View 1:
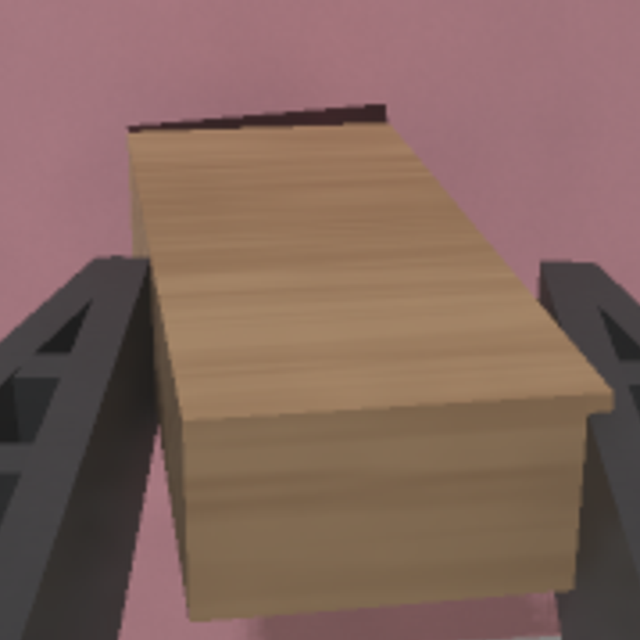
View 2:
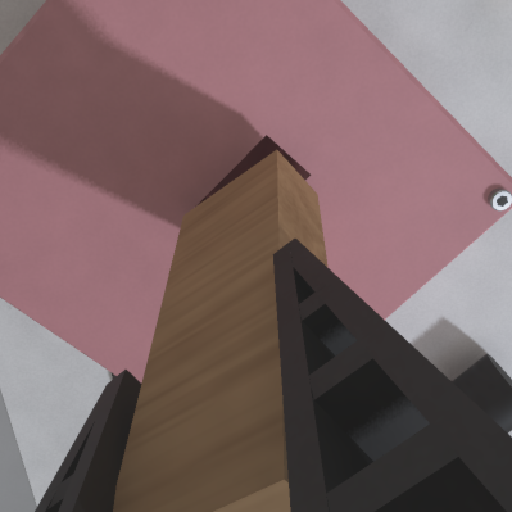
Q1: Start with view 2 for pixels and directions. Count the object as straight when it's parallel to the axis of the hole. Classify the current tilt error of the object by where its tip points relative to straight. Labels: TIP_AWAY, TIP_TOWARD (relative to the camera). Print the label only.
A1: TIP_TOWARD
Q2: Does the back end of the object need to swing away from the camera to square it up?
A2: No
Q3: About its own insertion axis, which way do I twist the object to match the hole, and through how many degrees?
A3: Counterclockwise, through 6 degrees.
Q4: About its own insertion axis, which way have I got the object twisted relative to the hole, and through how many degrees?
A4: Clockwise, through 6 degrees.
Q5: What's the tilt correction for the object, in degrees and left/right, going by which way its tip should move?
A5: 9° left
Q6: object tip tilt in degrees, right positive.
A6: 9
